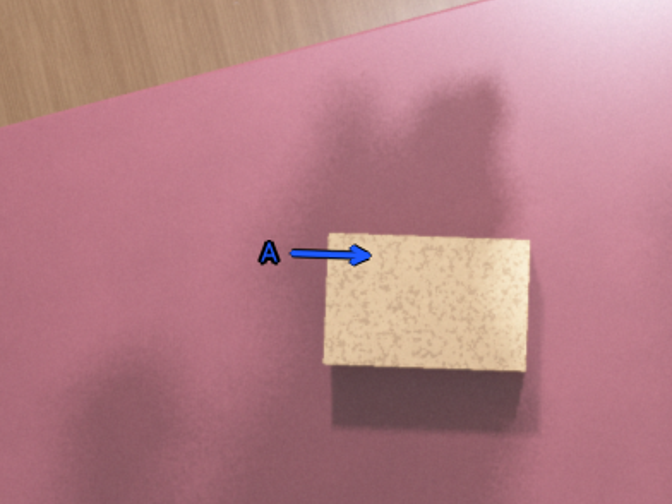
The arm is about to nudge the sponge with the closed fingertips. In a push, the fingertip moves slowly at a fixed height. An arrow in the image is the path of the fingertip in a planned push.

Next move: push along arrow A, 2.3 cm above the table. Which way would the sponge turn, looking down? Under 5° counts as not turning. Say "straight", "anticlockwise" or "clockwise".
clockwise
